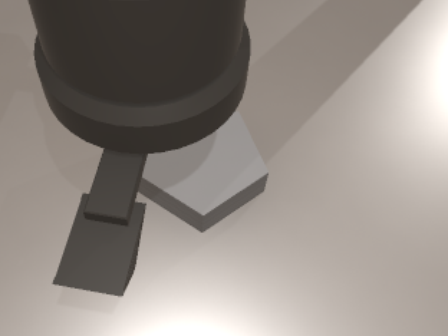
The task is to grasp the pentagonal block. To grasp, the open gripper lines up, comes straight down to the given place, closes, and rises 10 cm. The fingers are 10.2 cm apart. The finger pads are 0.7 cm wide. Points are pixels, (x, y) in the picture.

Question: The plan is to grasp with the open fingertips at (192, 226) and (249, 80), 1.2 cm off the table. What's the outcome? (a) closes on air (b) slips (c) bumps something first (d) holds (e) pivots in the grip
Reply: d
